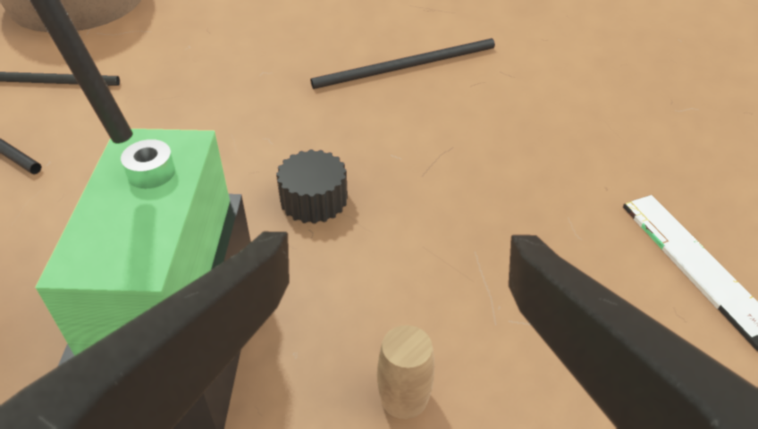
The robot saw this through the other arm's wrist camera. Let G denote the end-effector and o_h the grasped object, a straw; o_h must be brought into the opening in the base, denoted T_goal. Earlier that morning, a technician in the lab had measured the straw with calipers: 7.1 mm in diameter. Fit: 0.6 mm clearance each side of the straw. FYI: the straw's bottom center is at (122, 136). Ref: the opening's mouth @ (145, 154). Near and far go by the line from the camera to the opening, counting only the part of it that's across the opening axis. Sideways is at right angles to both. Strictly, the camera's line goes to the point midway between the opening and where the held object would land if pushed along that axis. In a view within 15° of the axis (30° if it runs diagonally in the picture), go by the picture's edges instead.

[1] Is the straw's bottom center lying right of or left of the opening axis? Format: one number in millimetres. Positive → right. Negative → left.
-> -5.2

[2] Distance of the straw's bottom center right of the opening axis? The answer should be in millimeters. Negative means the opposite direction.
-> -5.2

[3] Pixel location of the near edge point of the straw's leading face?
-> (124, 142)

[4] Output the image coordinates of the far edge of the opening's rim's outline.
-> (143, 147)

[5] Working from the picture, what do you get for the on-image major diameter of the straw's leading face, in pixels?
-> 23

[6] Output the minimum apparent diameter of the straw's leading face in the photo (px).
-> 12

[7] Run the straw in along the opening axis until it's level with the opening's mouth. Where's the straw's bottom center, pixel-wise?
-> (131, 164)

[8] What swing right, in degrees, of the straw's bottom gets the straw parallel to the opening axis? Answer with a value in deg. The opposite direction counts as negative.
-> -9

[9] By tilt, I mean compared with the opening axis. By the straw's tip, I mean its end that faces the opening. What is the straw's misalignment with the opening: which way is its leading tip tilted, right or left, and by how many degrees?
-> Right, 9 degrees

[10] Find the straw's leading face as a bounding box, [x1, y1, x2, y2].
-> [111, 129, 133, 143]

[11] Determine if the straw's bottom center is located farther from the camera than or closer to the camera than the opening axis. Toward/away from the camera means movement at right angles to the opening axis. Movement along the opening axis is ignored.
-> closer

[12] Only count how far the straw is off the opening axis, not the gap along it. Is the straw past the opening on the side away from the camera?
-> No

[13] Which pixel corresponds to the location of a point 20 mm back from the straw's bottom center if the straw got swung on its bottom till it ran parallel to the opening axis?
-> (104, 84)

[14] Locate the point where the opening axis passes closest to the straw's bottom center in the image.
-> (136, 127)
